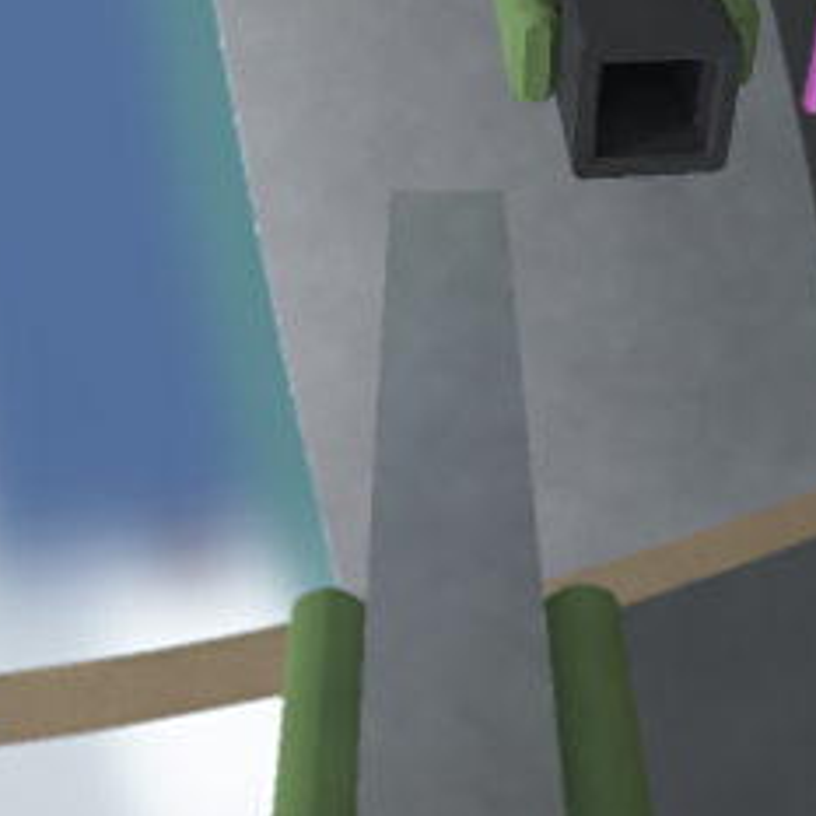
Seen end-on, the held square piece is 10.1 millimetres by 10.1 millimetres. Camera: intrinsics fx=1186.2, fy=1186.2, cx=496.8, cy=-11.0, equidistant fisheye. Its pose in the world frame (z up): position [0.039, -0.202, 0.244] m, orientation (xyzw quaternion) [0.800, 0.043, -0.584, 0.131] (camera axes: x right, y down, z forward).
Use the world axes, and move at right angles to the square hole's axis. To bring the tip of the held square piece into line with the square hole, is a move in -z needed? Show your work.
Move right ≈ 20.8 mm, along [0.28, 0.11, -0.95]
Move away from the camera ≈ -5.7 mm, along [-0.23, -0.96, -0.18]
z: 20.8 × -0.95 + -5.7 × -0.18 = -18.7 mm
Answer: Yes
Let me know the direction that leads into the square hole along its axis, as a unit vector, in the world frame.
[-0.93, 0.27, -0.24]
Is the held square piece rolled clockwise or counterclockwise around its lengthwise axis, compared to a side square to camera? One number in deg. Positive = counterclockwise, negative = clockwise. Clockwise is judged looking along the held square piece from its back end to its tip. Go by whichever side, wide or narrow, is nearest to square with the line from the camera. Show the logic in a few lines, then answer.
Across its tip, its midline runs from [392, 236] to [503, 235]
Square to the camera, that would run from [392, 236] to [503, 235]
So it's rolled about 0°
Answer: 0
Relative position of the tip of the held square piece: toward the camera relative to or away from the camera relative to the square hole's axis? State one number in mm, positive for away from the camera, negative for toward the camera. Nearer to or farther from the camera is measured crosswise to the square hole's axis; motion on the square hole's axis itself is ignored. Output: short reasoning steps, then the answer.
Tip at [448, 236], square hole at [657, 112]
Gap along the axis ≈ 4.6 mm
Pushed straight in, it lands at [445, 203]
Its miss has a component of 47.9 px away from the camera
Scale that way ≈ 8.4 px/mm
Offset = 47.9 / 8.4 = 5.7 mm
Answer: 5.7
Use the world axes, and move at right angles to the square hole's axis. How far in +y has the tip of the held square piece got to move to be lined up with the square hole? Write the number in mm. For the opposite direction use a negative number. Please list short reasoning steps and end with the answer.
Move right ≈ 20.8 mm, along [0.28, 0.11, -0.95]
Move away from the camera ≈ -5.7 mm, along [-0.23, -0.96, -0.18]
y: 20.8 × 0.11 + -5.7 × -0.96 = 7.8 mm
Answer: 7.8
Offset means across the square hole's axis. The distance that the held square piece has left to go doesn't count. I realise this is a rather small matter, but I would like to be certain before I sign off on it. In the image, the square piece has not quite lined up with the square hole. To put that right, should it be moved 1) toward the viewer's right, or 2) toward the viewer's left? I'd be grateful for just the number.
1
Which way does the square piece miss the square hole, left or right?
left
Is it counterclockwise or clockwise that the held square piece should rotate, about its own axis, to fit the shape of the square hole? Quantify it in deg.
0°
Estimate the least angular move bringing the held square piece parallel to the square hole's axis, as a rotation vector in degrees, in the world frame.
[3, 2, -9]
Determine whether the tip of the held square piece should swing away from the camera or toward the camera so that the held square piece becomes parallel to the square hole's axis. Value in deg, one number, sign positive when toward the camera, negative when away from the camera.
9
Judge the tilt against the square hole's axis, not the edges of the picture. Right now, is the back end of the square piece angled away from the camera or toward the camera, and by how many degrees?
Toward the camera, 9 degrees
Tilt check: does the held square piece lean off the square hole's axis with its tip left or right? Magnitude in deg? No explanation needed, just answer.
1° right
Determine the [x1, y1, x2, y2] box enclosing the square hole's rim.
[595, 61, 720, 161]
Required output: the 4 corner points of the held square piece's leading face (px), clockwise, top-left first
[390, 189], [504, 188], [503, 280], [394, 281]
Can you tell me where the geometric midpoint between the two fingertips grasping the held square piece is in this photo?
[455, 629]
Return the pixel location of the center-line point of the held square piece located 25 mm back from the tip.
[451, 421]
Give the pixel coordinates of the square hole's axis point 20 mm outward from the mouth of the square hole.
[706, 263]
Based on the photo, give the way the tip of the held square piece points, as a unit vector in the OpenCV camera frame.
[-0.04, -0.37, 0.93]
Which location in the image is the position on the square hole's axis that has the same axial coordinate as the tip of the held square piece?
[667, 143]
